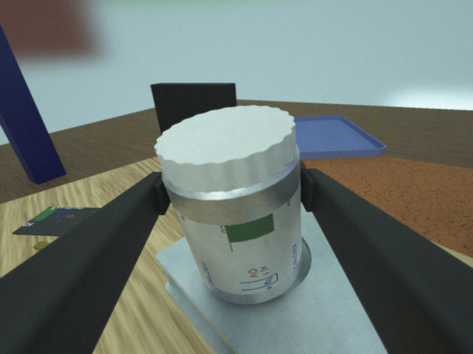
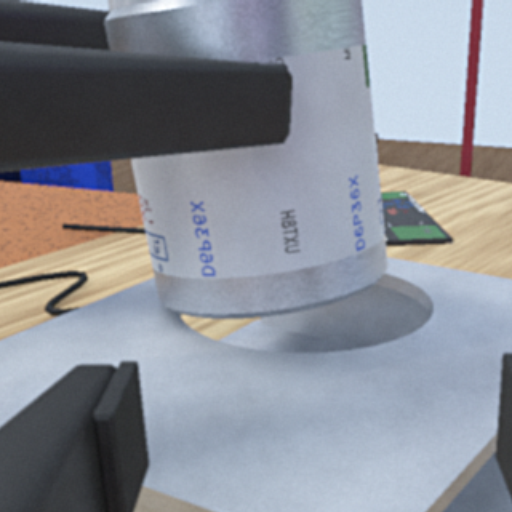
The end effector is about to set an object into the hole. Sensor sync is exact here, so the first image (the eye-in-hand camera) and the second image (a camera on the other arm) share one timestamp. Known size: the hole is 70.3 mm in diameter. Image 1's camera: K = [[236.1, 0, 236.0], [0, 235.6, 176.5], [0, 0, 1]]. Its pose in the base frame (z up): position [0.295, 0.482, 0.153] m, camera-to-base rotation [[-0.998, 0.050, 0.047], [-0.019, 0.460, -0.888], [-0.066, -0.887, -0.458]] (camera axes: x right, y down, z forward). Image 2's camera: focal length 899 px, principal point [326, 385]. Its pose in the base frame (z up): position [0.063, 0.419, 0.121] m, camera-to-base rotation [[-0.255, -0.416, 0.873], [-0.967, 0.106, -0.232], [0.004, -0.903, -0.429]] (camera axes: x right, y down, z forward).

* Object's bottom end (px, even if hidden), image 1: [249, 255]
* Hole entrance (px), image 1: [256, 250]
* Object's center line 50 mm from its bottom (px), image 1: [237, 193]
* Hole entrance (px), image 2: [306, 302]
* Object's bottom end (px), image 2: [274, 284]
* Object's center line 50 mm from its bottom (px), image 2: [246, 97]
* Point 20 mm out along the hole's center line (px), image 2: [306, 232]
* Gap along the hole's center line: 4.3 mm
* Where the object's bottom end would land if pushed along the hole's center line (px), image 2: [274, 299]
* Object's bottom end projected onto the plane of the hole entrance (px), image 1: [249, 260]

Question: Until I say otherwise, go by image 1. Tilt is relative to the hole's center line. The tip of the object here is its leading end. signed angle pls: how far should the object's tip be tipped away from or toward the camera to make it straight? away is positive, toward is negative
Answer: -6°

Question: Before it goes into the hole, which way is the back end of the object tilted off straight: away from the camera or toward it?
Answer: The back end is tilted 6° toward the camera.

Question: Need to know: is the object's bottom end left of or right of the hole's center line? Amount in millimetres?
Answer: Left, 4.8 mm

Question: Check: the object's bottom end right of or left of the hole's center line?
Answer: Left

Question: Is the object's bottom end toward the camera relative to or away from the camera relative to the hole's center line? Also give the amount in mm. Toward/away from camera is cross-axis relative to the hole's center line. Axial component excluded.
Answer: Toward, 8.2 mm

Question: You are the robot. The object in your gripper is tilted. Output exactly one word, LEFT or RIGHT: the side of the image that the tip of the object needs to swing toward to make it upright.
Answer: LEFT

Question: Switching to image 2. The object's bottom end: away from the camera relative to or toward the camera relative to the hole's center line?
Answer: Away

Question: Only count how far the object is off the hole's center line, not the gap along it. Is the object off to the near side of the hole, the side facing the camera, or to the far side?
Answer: far
